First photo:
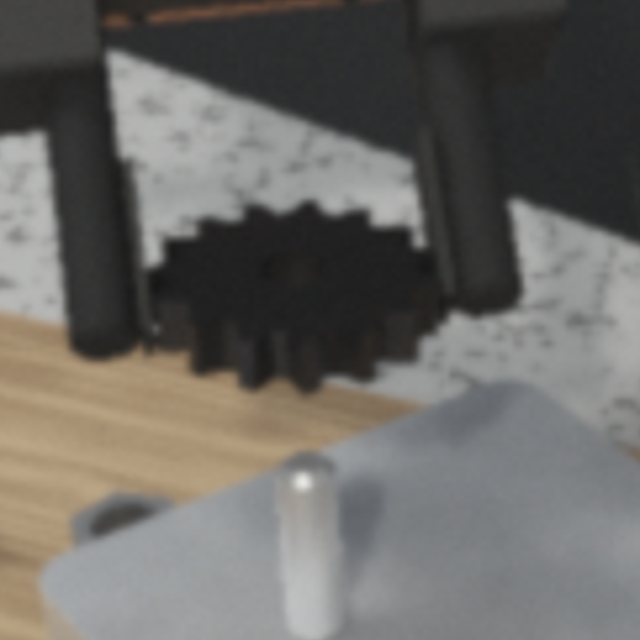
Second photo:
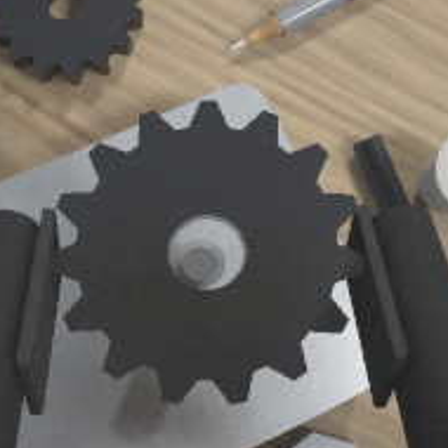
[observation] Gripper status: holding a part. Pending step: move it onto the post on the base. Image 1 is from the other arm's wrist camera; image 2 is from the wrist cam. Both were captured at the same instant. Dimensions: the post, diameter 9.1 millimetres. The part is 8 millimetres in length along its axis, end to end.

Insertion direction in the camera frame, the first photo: [0.05, 0.80, 0.59]
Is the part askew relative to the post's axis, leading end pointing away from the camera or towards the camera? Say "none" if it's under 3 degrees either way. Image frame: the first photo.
none
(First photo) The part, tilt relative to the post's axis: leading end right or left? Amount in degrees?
Left, 2 degrees
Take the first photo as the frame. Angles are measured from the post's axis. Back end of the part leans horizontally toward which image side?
Right
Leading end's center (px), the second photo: [206, 254]
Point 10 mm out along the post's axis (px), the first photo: [301, 407]
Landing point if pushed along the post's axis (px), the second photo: [199, 261]
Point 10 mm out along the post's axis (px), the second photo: [202, 261]
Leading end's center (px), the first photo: [295, 317]
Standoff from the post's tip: 26.1 mm
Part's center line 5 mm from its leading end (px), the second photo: [207, 253]
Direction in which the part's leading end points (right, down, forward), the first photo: [0.01, 0.82, 0.58]
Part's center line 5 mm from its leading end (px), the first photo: [294, 287]
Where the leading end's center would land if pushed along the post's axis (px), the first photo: [305, 463]
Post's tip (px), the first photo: [304, 462]
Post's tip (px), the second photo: [200, 263]
